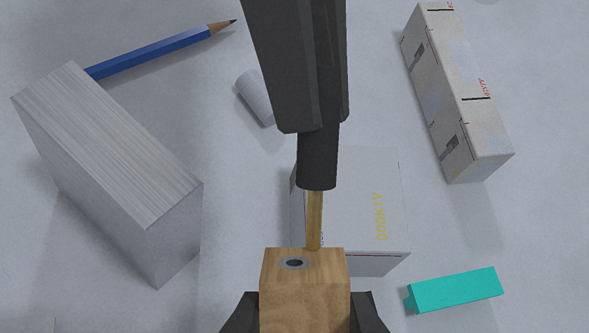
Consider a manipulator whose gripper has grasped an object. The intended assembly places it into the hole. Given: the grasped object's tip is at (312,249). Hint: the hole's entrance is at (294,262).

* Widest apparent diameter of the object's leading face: 11 px
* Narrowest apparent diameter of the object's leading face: 5 px
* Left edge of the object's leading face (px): (307,248)
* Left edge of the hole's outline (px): (285,262)
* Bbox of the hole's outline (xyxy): [285, 259, 303, 266]
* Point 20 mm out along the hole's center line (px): (294,185)
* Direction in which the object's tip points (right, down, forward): [-0.03, 0.96, 0.29]
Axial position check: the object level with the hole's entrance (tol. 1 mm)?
Yes
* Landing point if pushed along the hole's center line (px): (312,250)
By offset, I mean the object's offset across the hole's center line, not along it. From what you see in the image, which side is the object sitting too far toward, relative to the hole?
The right
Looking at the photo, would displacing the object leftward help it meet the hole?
Yes
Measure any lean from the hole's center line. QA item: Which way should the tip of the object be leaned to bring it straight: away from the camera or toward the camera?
The tip should be leaned 3° toward the camera.
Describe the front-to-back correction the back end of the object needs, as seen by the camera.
Leaning away from the camera
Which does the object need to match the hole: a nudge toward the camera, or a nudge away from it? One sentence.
It needs a nudge toward the camera.
